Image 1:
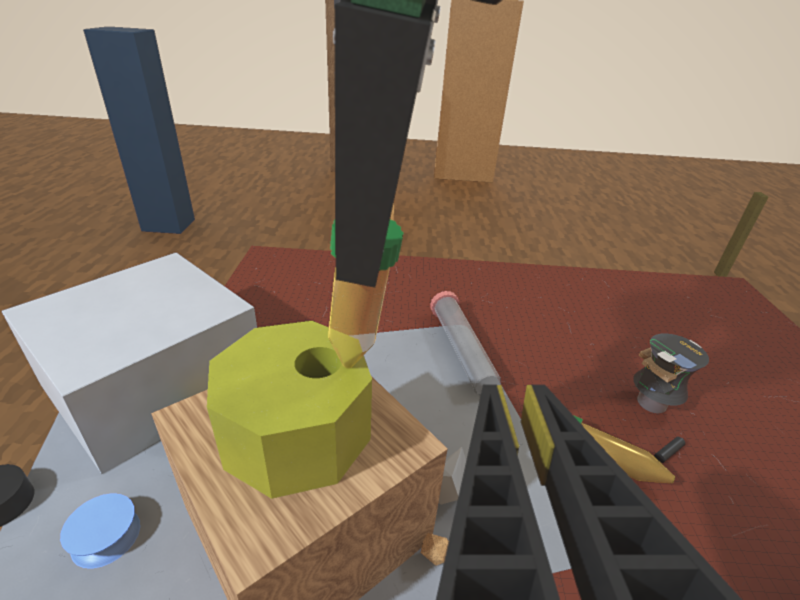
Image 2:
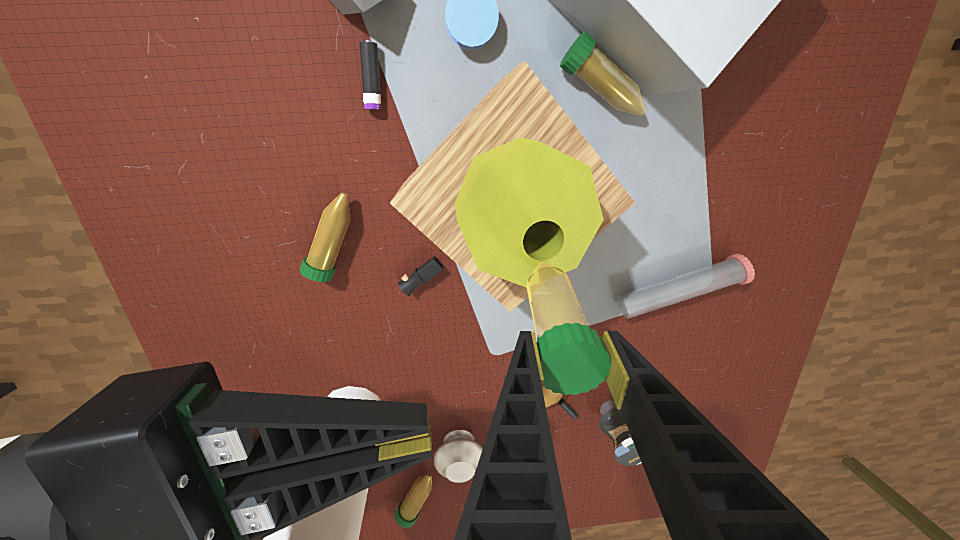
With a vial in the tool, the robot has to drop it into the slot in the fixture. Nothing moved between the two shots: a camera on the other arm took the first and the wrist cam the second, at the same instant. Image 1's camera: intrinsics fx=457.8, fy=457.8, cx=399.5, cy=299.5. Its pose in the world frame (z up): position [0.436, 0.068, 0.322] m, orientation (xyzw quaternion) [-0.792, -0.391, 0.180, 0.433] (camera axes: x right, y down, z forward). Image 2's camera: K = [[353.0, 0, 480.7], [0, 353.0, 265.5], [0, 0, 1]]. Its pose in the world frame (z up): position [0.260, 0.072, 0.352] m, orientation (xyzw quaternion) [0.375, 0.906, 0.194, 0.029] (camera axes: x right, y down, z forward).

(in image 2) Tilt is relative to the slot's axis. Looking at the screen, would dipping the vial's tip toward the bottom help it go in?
Yes

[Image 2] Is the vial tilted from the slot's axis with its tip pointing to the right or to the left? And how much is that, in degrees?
5 degrees right

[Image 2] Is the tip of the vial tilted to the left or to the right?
The tip is tilted to the right.

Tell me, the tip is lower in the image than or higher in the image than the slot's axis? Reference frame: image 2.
Lower
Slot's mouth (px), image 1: x=318, y=362
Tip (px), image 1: x=347, y=364
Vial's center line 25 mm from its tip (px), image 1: x=352, y=331
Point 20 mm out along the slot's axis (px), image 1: x=316, y=333
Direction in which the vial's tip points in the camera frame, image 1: [-0.17, 0.75, 0.63]
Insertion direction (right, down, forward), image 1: [-0.05, 0.83, 0.56]
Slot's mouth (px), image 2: x=543, y=240
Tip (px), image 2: x=542, y=266
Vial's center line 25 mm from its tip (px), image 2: x=548, y=287
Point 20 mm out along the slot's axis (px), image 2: x=552, y=251
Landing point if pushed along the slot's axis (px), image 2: x=541, y=266
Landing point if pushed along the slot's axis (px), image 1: x=347, y=364
